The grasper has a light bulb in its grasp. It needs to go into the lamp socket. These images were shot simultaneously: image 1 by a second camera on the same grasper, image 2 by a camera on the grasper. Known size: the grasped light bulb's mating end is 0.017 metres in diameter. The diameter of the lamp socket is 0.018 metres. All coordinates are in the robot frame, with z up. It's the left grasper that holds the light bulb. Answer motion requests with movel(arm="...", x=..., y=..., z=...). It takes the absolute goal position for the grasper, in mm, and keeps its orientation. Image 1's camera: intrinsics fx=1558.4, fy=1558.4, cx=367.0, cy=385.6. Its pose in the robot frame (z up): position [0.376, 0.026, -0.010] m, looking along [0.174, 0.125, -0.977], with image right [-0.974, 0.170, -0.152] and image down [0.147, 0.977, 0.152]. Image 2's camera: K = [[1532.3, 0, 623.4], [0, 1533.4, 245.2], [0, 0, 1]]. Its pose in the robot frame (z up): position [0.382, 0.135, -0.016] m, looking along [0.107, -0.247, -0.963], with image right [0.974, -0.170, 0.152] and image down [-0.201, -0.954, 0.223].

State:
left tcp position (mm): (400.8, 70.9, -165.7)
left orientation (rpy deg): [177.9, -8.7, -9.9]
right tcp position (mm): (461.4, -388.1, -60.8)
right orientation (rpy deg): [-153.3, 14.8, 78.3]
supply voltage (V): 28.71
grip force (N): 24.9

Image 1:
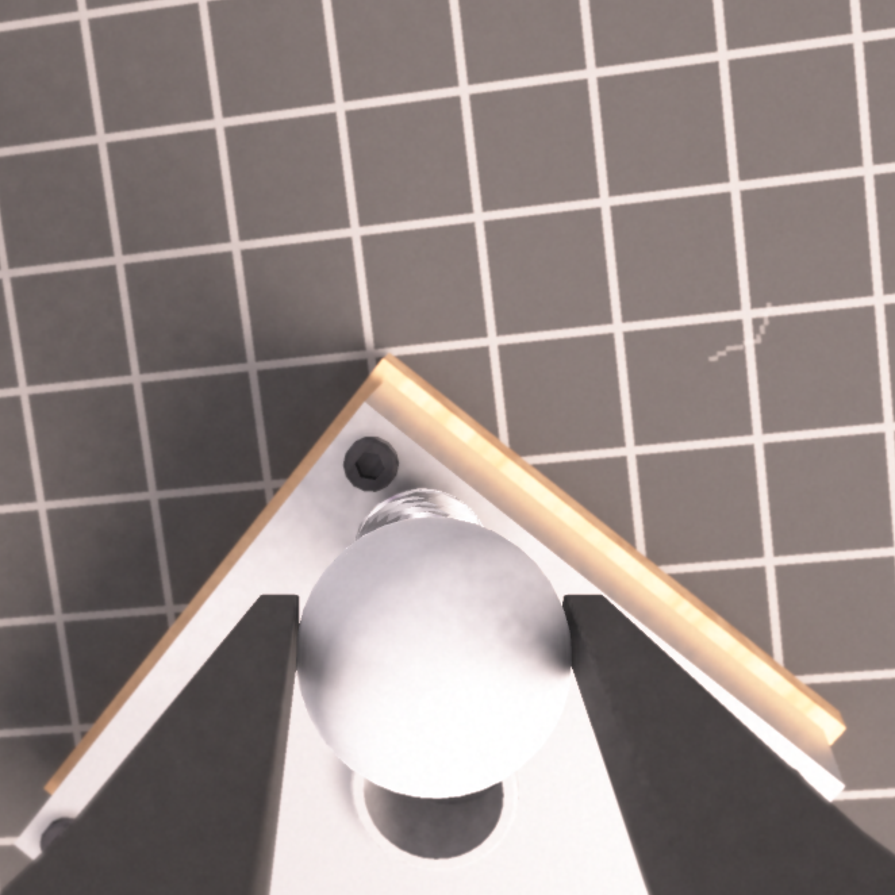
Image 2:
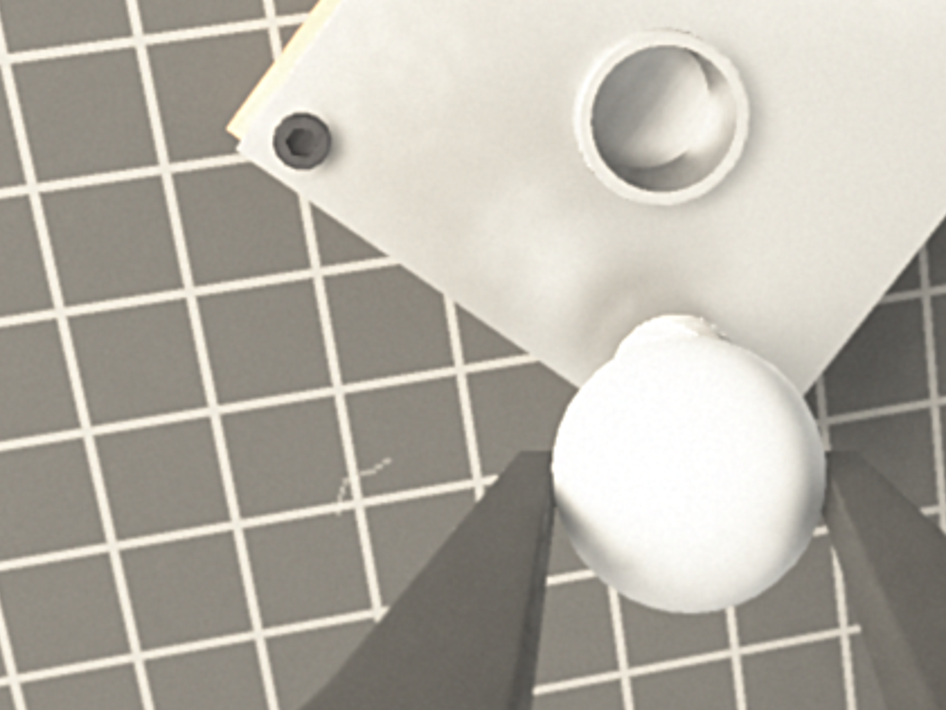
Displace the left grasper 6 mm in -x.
movel(arm="left", x=394.8, y=70.9, z=-165.7)
